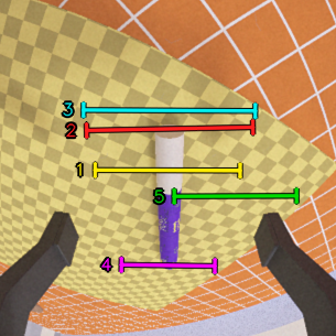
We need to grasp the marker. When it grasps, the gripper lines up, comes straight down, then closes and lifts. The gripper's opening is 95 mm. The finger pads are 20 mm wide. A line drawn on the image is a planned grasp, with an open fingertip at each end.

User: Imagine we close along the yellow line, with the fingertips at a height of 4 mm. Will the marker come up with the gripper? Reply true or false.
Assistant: true
